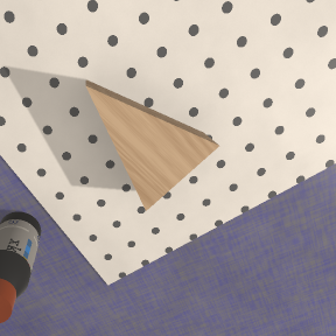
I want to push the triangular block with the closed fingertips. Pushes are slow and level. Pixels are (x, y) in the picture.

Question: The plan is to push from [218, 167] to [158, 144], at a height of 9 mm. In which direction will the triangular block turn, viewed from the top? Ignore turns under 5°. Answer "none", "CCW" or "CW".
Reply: none
